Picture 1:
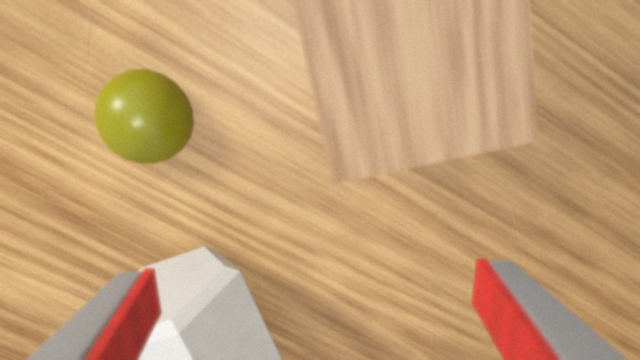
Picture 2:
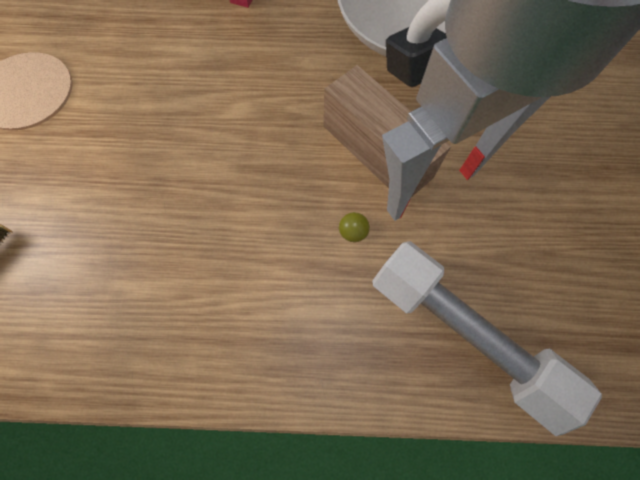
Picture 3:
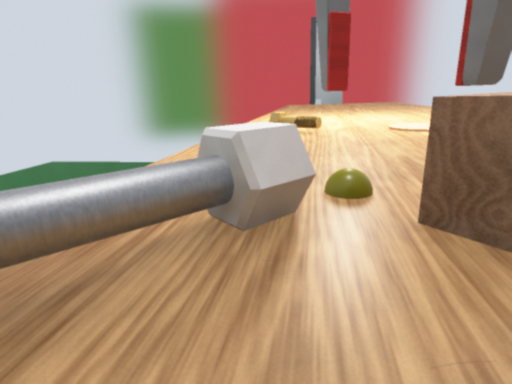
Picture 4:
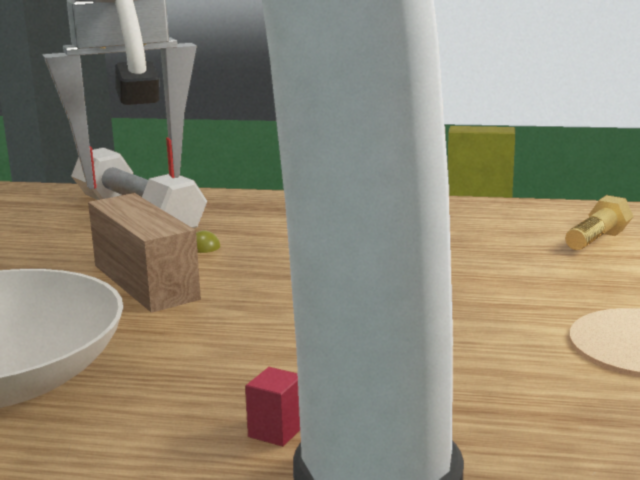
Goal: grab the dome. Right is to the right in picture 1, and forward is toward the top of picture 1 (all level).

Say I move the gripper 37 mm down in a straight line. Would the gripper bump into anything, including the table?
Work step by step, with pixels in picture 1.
Path of the gripper's tip: (316, 285) to (314, 214)
Height above the table: 62 mm to 25 mm
Nothing is in the way.
Answer: No
